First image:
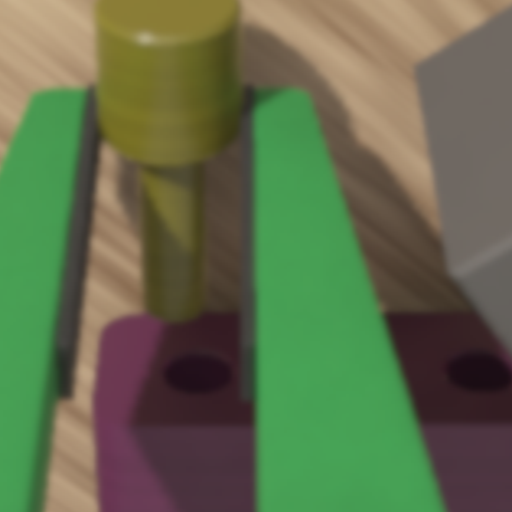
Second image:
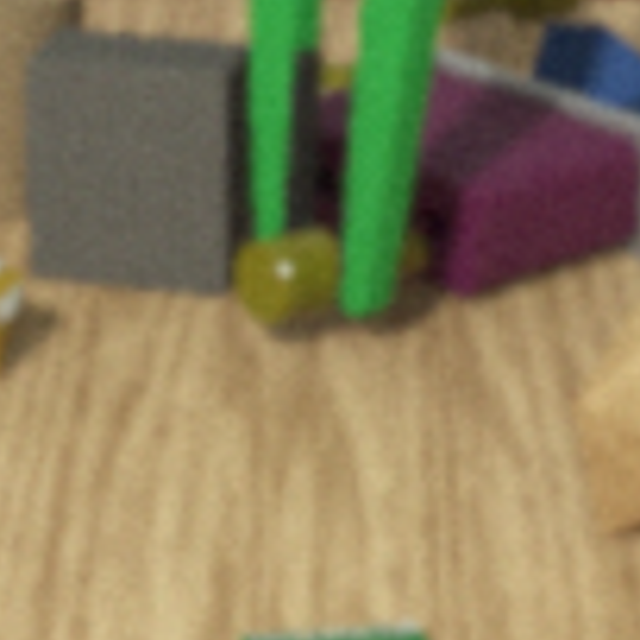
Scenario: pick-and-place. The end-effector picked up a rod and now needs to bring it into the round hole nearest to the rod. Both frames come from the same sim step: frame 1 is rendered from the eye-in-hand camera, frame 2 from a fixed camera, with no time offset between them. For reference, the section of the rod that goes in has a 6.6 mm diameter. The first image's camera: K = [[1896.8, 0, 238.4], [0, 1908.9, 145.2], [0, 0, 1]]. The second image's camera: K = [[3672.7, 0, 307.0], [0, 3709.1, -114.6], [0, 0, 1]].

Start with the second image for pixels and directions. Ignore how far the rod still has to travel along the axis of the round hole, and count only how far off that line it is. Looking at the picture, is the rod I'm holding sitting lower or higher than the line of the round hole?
lower
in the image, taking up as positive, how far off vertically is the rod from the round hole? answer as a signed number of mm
-2.9 mm
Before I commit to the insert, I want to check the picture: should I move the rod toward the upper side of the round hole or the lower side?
Move it toward the upper side in the picture.
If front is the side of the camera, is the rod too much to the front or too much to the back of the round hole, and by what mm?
Too much to the front, 1.1 mm.
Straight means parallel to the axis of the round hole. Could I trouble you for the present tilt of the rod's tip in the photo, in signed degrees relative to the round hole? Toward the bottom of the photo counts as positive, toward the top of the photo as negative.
+4°
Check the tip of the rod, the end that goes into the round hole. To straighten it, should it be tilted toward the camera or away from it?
Toward the camera
